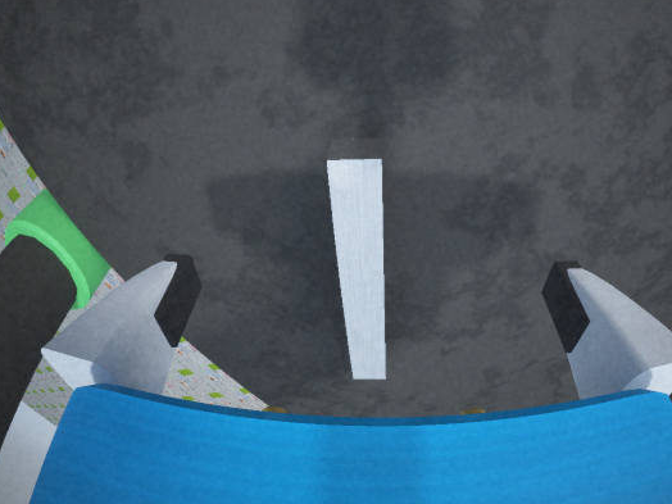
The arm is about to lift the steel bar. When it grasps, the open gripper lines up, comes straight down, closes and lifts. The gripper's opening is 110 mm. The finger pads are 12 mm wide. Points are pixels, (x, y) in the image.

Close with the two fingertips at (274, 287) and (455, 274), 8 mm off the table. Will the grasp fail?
No
